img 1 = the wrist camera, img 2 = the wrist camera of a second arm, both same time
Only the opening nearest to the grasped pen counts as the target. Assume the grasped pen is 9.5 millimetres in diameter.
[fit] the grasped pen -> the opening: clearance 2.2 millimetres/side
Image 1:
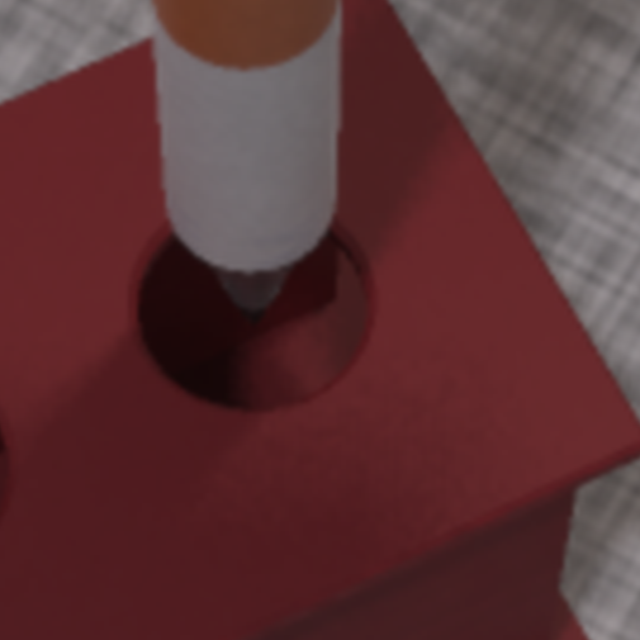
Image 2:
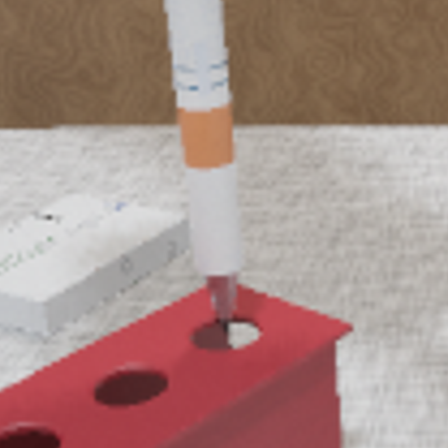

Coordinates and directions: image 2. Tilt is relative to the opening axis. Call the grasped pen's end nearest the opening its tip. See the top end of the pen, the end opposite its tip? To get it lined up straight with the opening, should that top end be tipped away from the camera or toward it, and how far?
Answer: Away from the camera, 2 degrees.
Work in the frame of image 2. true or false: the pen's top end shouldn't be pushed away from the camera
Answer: false
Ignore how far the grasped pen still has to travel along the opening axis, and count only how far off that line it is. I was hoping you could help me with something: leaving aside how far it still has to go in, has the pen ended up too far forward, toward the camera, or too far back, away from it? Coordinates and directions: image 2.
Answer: forward
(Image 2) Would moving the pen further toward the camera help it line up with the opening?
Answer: No
